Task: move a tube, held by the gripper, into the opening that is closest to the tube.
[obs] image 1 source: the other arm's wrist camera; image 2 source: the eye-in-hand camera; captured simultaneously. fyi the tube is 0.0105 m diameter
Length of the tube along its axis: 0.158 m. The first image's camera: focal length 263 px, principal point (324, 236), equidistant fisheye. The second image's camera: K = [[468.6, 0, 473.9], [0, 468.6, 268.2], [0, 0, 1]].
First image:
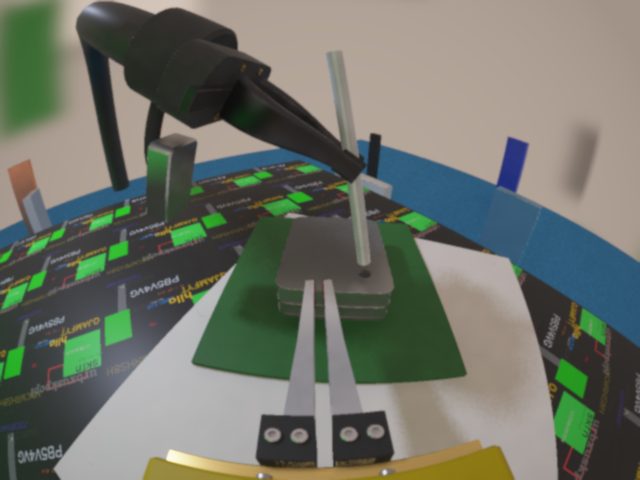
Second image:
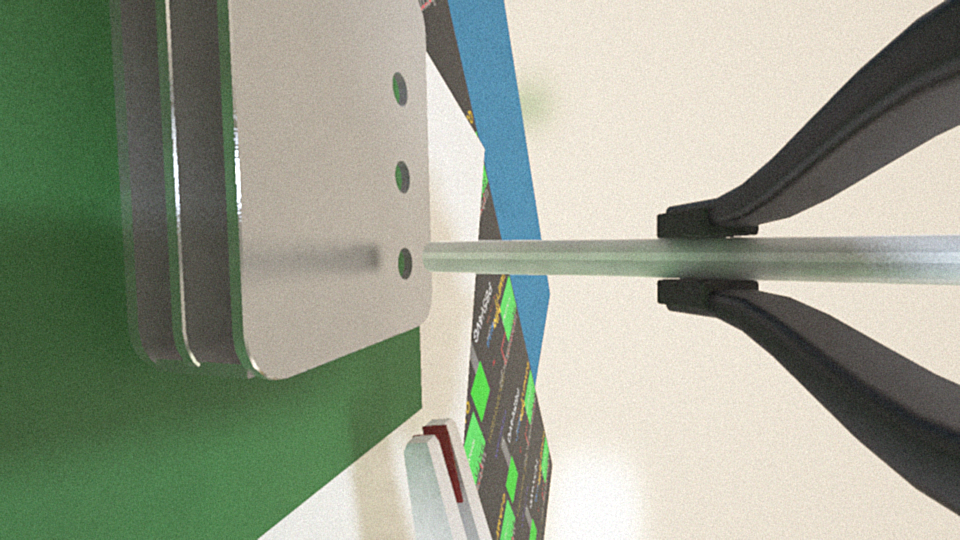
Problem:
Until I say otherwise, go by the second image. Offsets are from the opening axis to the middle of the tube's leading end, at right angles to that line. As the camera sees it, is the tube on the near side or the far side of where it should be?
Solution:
the near side
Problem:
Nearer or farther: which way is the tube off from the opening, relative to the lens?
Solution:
Nearer
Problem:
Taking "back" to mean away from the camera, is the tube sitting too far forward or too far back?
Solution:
too far forward
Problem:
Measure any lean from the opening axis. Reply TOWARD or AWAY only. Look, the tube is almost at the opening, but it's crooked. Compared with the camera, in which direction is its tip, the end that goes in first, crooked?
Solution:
AWAY
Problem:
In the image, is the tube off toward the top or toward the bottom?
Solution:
Top
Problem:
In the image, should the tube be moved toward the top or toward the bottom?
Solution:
Bottom
